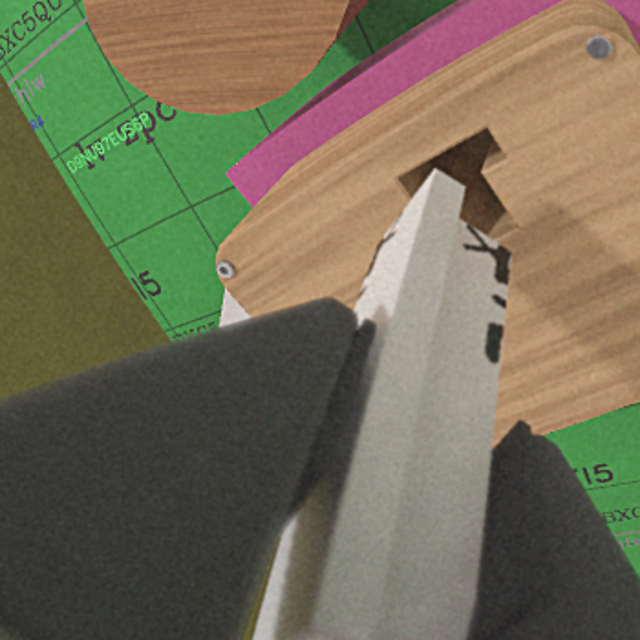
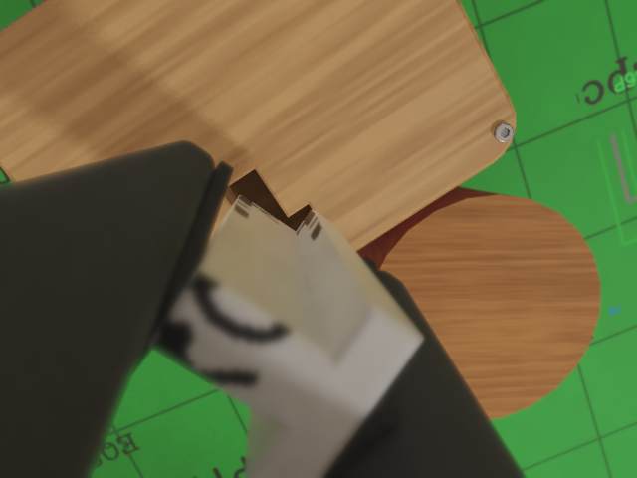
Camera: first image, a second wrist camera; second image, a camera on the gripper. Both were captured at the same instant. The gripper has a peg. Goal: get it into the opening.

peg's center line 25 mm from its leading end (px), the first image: (431, 332)
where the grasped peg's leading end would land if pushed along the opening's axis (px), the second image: (266, 217)
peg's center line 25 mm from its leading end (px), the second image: (269, 258)
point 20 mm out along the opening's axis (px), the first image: (453, 245)
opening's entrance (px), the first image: (469, 197)
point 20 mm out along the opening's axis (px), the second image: (266, 241)
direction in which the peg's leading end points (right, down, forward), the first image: [0.10, -0.75, 0.66]
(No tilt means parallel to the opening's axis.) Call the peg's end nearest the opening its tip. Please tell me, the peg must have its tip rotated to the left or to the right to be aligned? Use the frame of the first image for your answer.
To the right.
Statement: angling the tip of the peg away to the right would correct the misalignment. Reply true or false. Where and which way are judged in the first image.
true
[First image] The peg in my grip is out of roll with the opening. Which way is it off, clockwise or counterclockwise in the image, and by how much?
Counterclockwise, by 22°.
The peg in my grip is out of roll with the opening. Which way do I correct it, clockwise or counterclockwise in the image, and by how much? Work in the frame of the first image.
Clockwise, by 22°.
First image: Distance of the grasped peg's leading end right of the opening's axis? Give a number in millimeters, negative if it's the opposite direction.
-1
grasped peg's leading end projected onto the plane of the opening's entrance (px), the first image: (466, 197)
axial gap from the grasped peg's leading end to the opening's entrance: 16 mm
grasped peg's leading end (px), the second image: (268, 236)
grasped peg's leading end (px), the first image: (453, 235)
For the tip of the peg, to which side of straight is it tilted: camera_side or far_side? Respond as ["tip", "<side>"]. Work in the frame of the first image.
["tip", "camera_side"]
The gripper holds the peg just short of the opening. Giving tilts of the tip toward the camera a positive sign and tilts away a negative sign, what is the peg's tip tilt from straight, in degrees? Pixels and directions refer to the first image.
+6°
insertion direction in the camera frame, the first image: [0.14, -0.66, 0.74]
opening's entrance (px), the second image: (263, 217)
